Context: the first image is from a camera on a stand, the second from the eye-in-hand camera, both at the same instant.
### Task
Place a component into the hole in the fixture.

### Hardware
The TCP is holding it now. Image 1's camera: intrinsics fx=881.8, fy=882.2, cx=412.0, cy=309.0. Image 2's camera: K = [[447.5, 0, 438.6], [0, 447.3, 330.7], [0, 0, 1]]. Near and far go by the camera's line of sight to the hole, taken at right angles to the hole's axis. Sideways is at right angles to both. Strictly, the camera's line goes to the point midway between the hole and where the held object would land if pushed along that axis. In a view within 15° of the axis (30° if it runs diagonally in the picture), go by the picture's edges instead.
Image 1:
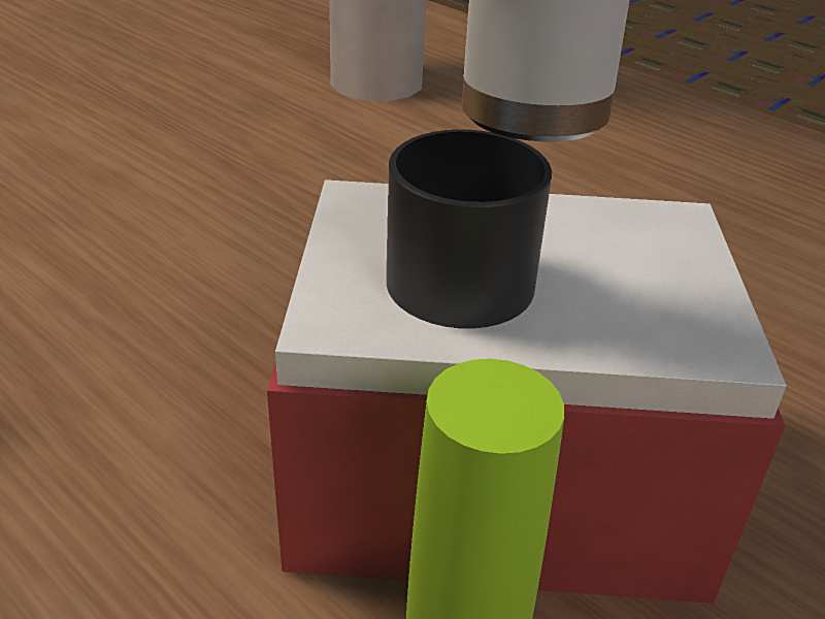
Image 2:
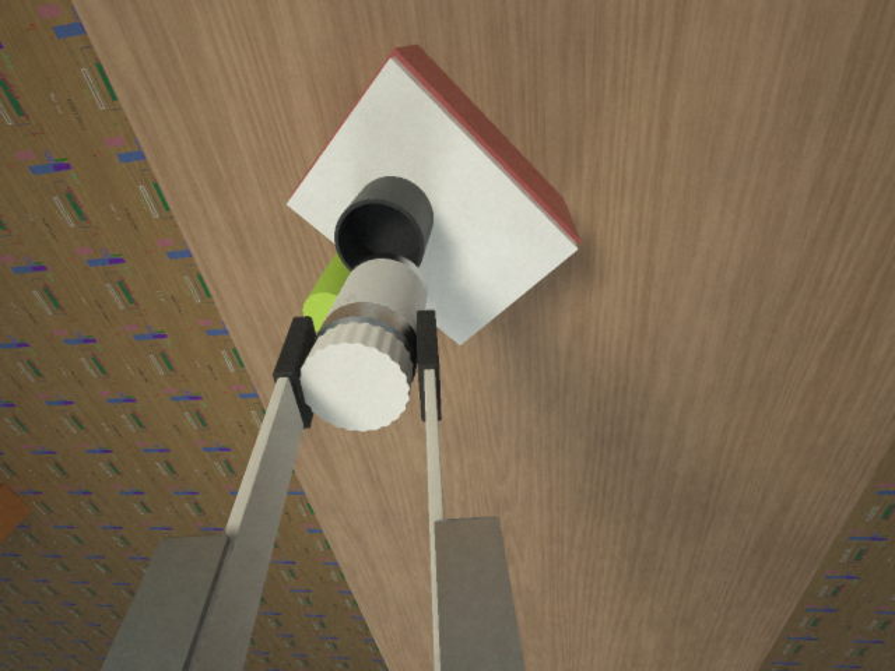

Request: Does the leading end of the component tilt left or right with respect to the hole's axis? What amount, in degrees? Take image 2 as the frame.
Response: left, 1°
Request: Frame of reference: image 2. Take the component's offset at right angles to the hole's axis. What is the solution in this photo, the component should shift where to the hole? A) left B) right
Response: A
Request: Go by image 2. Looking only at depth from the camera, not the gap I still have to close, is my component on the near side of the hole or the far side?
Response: It's on the far side.
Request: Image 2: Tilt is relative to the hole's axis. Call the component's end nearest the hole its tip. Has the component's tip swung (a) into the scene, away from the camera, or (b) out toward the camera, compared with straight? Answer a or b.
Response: a
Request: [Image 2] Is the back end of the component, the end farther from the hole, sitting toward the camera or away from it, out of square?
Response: Toward the camera
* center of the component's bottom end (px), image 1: (534, 118)
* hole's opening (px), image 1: (470, 164)
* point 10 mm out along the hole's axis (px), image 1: (473, 128)
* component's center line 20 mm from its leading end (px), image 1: (544, 32)
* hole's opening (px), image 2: (378, 244)
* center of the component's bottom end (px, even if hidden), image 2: (388, 289)
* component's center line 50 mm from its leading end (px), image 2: (367, 349)
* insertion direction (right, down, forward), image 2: [0.10, -0.55, 0.83]
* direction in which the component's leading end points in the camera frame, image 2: [0.04, -0.50, 0.87]
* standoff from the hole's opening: 16 mm
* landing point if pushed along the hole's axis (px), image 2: (394, 272)
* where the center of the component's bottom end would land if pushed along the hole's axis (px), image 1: (526, 178)
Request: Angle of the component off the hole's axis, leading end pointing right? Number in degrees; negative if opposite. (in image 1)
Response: 0
